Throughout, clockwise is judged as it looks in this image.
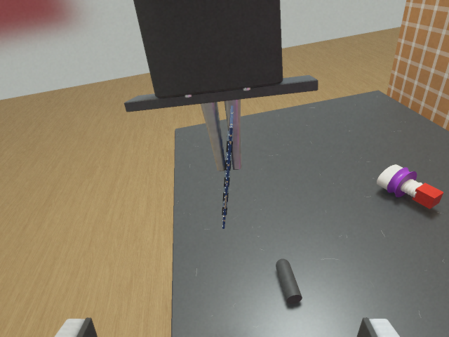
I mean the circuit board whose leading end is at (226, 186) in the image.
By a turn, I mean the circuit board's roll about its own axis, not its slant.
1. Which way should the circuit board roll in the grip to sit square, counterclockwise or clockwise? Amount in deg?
counterclockwise, 11°
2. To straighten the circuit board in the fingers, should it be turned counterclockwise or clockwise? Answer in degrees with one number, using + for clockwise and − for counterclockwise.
-11
